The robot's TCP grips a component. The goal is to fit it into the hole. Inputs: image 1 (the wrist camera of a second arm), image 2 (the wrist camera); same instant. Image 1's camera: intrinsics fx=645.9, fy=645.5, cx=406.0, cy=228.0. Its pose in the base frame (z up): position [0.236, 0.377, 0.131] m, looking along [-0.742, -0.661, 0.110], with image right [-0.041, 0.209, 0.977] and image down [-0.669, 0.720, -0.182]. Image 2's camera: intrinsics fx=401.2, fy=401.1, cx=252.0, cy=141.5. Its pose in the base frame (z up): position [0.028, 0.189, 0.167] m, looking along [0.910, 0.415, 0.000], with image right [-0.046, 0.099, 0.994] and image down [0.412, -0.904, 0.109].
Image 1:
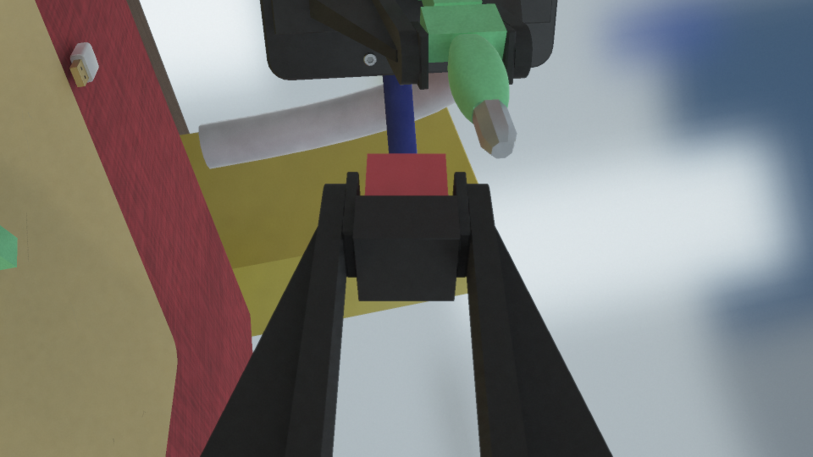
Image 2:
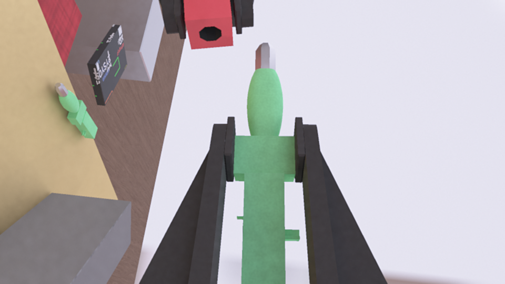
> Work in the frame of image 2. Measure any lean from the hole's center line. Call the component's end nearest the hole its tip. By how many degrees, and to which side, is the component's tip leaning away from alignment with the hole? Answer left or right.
7.5 degrees, right
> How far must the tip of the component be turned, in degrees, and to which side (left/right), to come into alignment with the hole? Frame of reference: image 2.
7.5 degrees, left
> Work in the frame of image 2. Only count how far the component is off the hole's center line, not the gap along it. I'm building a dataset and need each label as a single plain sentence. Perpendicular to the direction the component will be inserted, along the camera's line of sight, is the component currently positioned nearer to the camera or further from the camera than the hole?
It is positioned further from the camera.
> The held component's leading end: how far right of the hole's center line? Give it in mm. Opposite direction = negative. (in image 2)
19
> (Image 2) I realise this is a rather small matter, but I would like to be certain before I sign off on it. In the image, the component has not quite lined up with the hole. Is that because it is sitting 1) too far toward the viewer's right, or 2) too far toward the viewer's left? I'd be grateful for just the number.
1
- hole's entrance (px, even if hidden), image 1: (406, 182)
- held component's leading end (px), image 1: (502, 150)
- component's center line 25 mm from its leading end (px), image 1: (477, 78)
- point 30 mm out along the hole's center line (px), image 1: (406, 95)
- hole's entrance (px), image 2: (210, 33)
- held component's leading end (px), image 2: (265, 46)
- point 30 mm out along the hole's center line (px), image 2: (216, 107)
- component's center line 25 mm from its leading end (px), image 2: (264, 105)
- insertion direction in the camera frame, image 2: [-0.11, -0.91, 0.41]
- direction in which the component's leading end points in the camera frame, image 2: [0.02, -0.91, 0.40]
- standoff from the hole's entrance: 2 mm
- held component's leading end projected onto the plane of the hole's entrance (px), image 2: (264, 41)
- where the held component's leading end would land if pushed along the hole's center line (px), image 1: (503, 158)
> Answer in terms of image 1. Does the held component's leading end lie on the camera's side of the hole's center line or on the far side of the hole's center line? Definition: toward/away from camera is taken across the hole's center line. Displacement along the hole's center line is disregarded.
camera's side
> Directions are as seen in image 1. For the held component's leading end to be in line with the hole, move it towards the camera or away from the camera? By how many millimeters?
5 mm away
